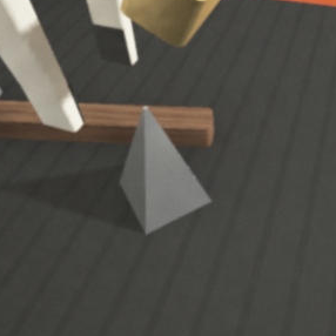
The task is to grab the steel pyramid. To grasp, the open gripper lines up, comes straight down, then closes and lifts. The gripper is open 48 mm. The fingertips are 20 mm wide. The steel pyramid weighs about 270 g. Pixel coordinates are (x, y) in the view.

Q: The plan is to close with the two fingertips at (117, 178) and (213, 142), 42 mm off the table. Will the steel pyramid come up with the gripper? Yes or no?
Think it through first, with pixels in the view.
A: Way in: clear.
The fingers overlap it by 13 mm from their tips.
Width at the pads: 14 mm
Once gripped, the pads press on it about 15° from head-on.
Weight: about 270 g
Center of mass: (160, 173), 6 mm horizontally from the middle of where it's gripped
The pads can hold that.
Answer: Yes
